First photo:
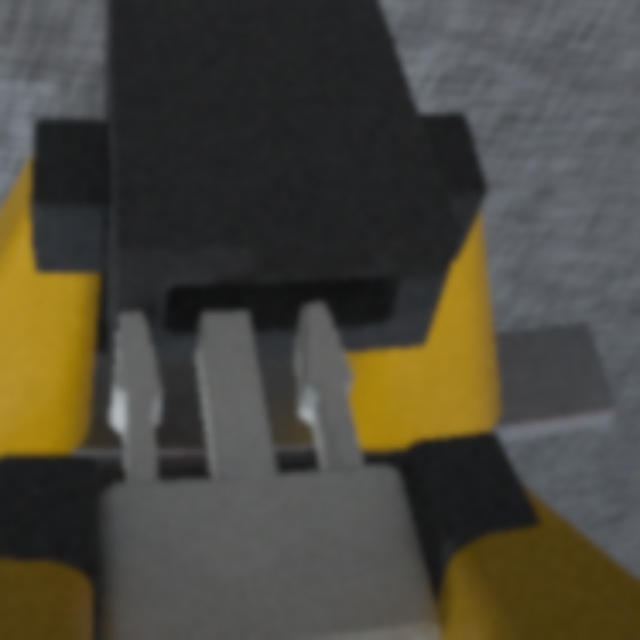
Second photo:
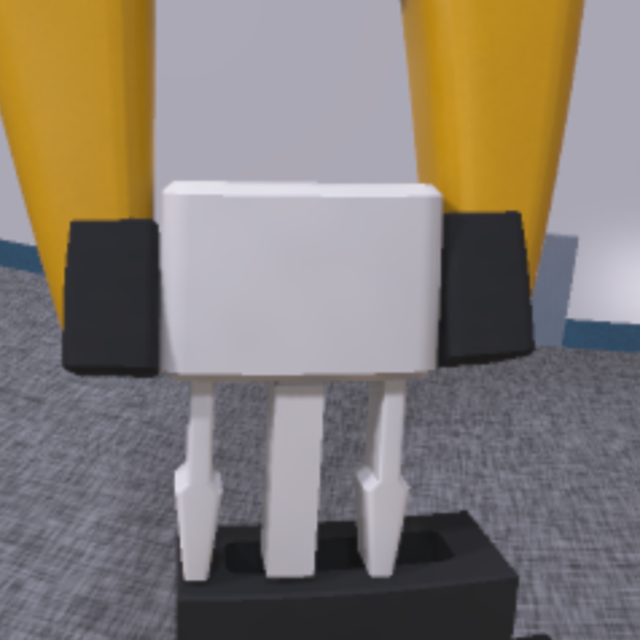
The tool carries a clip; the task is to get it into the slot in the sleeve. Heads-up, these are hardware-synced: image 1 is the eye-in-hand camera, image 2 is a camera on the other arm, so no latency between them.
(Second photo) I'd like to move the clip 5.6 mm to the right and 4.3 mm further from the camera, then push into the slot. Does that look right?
Yes. It's already straight, so go ahead.
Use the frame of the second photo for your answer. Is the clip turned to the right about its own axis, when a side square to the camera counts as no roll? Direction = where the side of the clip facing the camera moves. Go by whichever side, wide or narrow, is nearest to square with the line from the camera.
yes
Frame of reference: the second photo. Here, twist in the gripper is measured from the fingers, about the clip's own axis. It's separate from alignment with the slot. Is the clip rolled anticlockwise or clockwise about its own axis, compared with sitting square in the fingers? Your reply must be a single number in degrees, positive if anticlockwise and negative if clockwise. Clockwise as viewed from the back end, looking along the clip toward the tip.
0
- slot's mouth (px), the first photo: (282, 306)
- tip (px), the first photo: (221, 331)
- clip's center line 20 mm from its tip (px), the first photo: (244, 481)
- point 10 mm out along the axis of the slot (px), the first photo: (294, 378)
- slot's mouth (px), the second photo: (338, 553)
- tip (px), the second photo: (285, 565)
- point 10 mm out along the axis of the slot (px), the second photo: (341, 472)
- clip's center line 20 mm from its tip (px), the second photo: (294, 392)
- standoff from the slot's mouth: 0.5 mm
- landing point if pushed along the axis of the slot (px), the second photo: (285, 569)
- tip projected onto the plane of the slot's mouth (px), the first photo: (220, 328)
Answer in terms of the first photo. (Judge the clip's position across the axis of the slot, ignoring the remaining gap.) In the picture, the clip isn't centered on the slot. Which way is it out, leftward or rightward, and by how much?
Leftward, 6.8 mm
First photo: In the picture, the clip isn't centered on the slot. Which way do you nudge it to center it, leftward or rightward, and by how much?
Rightward, 6.8 mm
